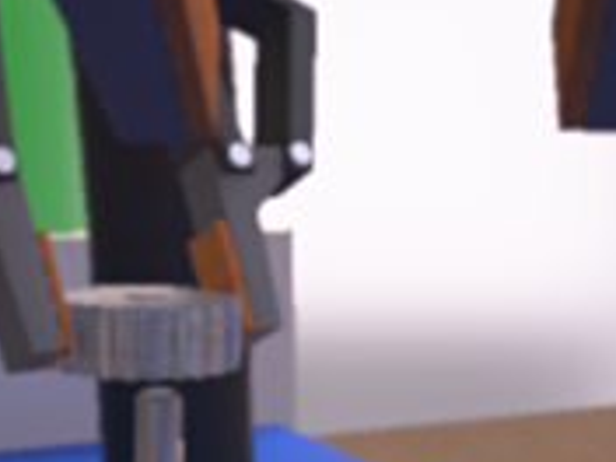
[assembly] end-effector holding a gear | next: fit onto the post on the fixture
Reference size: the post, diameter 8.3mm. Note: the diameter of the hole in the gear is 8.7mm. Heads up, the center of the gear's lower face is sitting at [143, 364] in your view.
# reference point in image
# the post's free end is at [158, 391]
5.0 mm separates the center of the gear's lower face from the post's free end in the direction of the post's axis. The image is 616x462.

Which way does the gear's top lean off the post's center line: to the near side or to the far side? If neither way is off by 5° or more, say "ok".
ok
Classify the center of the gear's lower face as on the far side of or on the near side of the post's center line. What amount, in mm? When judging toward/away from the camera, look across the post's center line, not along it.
Unclear from this view: somewhere between 10.0 mm to the near side and 6.0 mm to the far side. A closer look or another angle would help.
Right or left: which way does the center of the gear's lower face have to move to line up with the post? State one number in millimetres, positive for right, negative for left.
2.5
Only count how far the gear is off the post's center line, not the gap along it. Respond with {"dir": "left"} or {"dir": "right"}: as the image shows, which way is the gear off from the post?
{"dir": "left"}
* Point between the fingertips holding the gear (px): [150, 349]
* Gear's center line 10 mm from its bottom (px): [144, 312]
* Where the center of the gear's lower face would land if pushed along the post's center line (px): [144, 390]
